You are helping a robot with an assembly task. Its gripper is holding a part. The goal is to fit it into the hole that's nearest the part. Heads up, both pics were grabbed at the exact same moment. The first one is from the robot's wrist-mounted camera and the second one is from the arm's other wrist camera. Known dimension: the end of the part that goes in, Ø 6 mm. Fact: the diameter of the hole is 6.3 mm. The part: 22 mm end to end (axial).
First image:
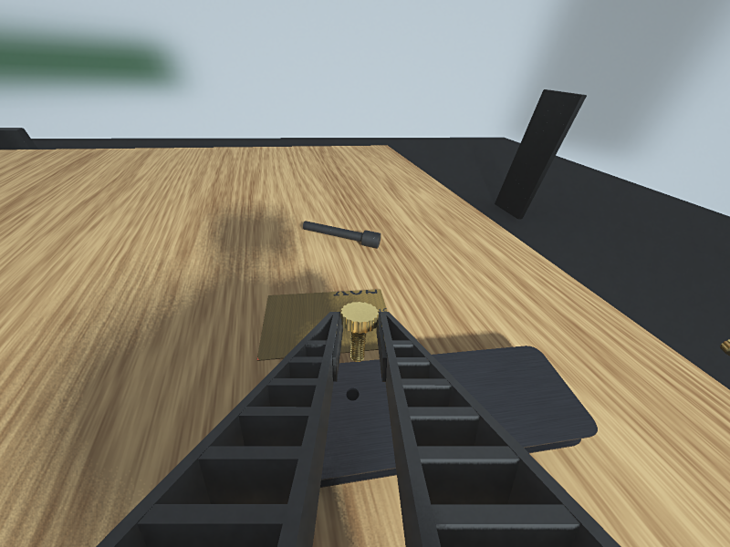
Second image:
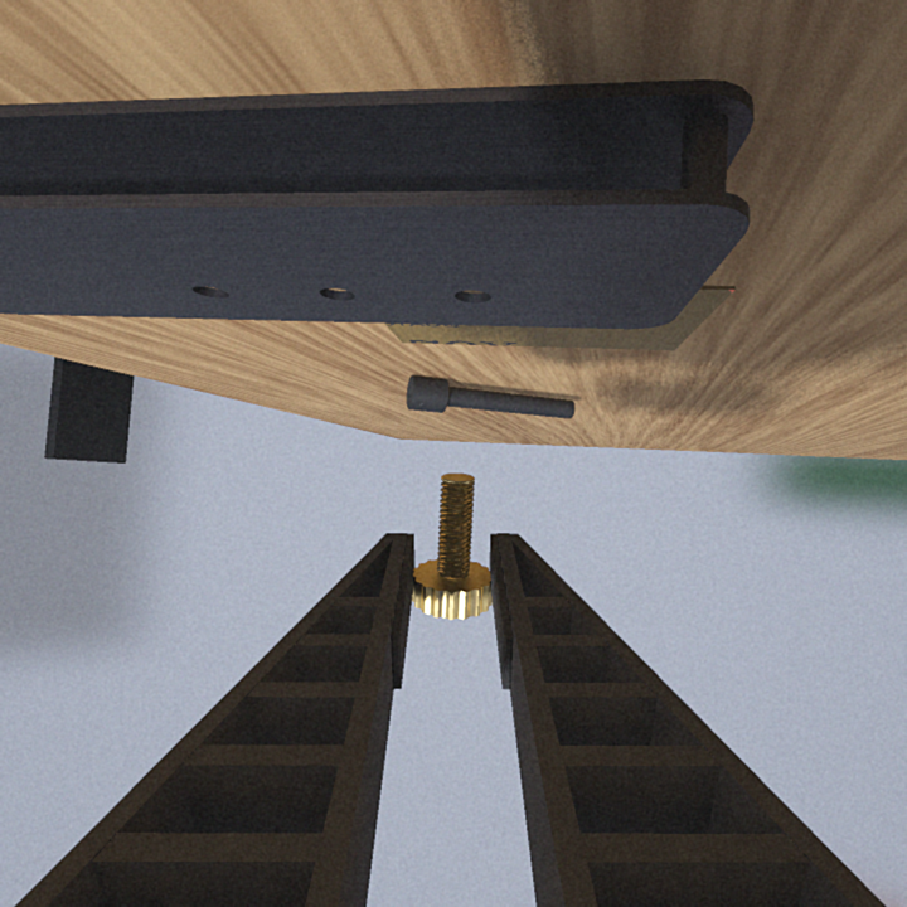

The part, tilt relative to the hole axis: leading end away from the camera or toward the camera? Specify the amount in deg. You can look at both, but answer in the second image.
16 deg toward
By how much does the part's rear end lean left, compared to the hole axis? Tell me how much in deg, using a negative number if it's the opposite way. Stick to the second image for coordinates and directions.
-1
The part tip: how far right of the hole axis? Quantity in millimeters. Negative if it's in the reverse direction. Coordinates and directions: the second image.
-0.6
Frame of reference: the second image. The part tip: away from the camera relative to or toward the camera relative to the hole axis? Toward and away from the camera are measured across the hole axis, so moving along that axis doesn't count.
away
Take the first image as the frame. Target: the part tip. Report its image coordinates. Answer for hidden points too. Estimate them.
[357, 357]
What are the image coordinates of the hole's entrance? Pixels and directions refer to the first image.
[352, 394]
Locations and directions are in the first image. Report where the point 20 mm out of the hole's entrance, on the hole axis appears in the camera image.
[354, 373]
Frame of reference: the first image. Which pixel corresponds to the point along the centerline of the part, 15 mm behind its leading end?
[358, 327]
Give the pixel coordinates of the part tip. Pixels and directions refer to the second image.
[458, 476]
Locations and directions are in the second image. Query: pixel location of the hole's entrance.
[472, 296]
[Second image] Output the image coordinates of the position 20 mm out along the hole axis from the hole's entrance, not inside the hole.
[465, 413]
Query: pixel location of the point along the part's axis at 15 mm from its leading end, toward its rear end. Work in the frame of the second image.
[453, 559]
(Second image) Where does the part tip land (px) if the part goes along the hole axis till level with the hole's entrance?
[469, 298]
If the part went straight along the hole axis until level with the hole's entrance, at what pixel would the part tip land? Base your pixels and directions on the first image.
[353, 391]
